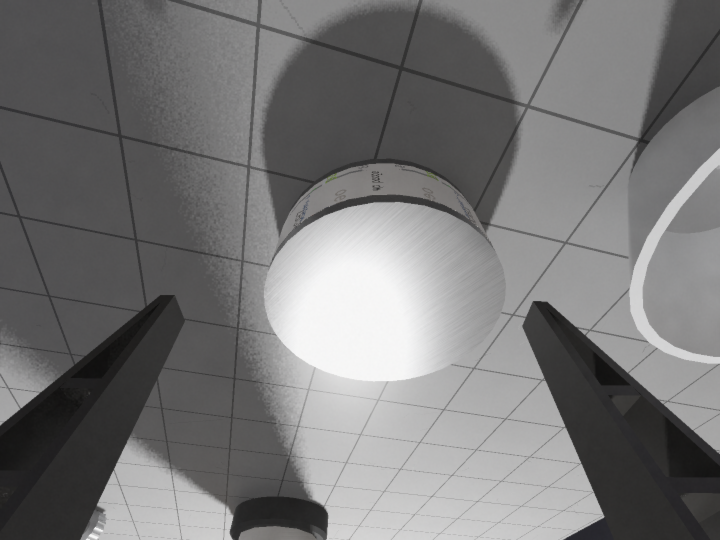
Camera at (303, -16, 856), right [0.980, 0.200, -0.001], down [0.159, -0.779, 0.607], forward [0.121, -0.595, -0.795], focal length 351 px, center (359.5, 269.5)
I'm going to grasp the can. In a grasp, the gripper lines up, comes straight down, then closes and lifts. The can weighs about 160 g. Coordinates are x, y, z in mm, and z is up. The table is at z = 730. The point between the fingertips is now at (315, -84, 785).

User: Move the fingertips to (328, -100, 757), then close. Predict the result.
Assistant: It's held firmly, and lifts cleanly.

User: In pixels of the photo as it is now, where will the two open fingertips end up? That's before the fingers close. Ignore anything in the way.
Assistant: (250, 292) and (510, 296)

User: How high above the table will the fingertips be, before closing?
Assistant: 27 mm
